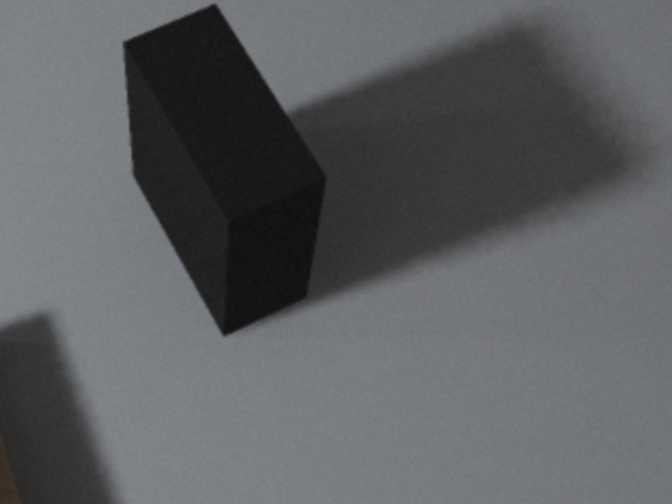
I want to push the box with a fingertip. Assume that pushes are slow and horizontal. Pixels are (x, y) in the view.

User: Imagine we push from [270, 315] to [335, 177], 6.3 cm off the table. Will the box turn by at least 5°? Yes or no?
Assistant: Yes
